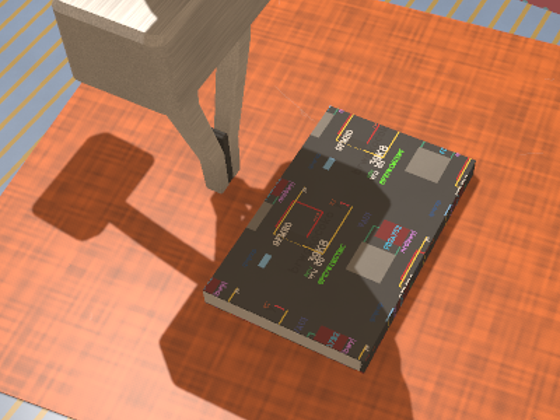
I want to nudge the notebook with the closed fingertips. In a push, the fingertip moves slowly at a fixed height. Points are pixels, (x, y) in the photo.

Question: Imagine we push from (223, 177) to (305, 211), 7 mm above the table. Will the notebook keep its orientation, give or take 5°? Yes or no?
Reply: Yes
